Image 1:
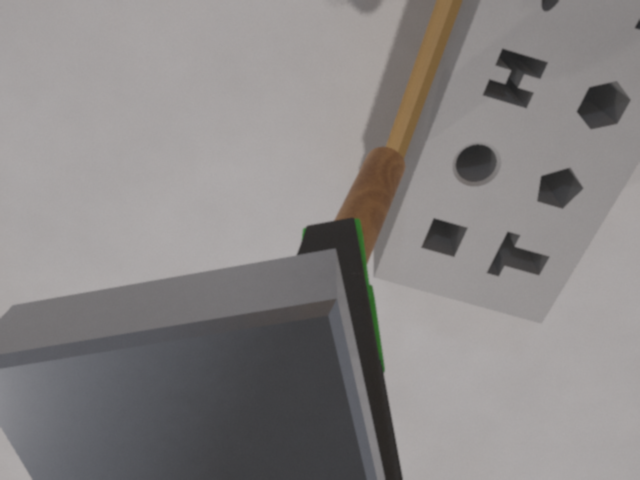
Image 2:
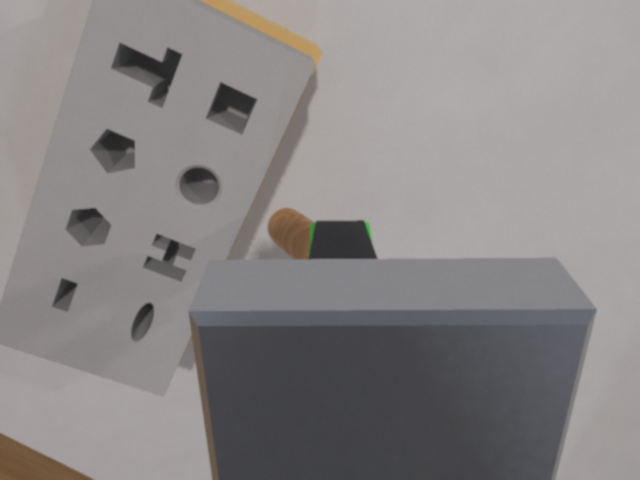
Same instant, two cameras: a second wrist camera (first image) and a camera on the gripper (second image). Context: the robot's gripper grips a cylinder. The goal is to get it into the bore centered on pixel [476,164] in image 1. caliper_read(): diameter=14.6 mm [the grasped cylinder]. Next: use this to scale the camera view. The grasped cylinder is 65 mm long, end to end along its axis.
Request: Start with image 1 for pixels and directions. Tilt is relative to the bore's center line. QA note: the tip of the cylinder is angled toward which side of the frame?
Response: Right
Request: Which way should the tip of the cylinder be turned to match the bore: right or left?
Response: Left
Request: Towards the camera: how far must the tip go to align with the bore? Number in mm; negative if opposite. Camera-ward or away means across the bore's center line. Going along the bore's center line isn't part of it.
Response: -15.8
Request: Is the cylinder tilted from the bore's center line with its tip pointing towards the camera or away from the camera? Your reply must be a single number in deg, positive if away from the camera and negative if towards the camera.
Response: -6
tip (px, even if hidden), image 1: [385, 163]
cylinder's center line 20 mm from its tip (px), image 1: [371, 194]
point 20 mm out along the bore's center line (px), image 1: [485, 185]
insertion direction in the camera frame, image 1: [0.09, -0.49, 0.87]
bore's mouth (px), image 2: [198, 187]
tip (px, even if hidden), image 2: [285, 226]
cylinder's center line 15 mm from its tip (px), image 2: [297, 235]
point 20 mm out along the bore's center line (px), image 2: [191, 204]
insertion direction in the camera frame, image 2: [-0.07, -0.40, 0.91]
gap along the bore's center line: 14.4 mm
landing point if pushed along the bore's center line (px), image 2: [284, 212]
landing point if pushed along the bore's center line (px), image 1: [385, 149]
